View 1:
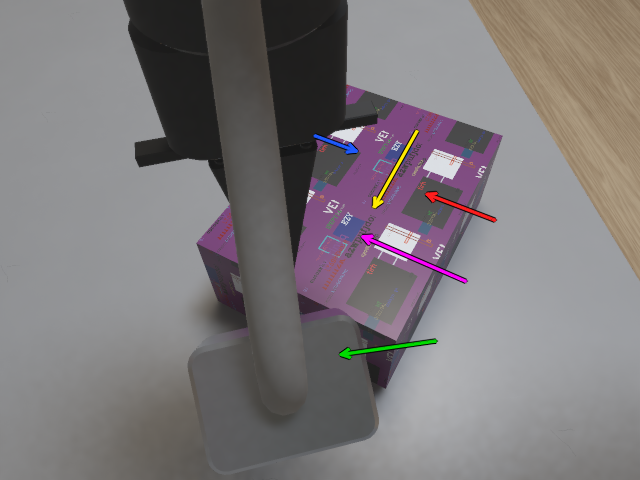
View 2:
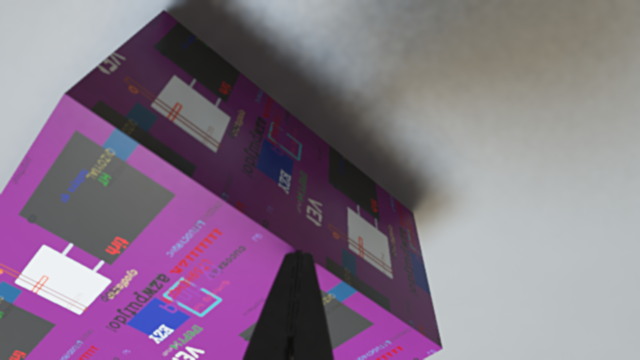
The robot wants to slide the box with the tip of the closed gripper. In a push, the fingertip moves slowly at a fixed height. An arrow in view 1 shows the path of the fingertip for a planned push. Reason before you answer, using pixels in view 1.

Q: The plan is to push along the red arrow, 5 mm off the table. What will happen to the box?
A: Center of mass: [358, 219]
Path: [494, 220] to [427, 194]
Looking along the push, its line passes 76 mm right of the center of mass.
Pushing on the right turns it counterclockwise.
Answer: It slides, and turns counterclockwise by about 20° (seen from above).
